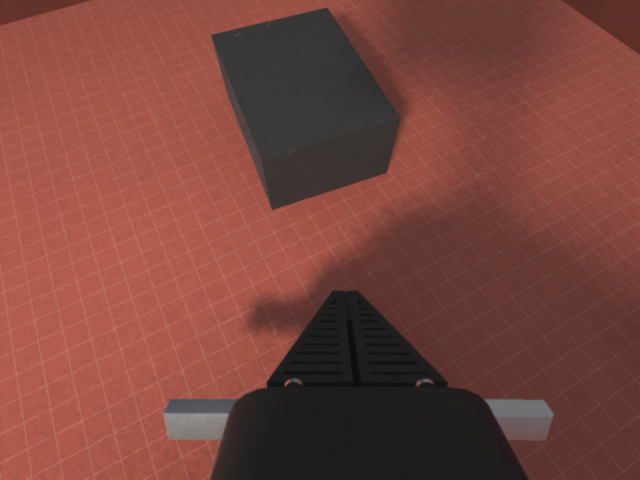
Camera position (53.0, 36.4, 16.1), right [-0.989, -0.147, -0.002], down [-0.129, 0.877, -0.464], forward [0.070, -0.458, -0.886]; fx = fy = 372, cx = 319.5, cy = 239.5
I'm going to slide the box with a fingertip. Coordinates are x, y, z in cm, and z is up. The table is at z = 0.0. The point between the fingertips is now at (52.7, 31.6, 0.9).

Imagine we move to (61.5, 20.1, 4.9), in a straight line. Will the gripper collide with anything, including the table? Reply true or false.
true

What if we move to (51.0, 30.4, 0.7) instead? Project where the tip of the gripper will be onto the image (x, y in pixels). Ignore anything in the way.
(385, 289)

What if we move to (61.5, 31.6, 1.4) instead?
(140, 276)

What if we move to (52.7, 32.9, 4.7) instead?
(347, 311)
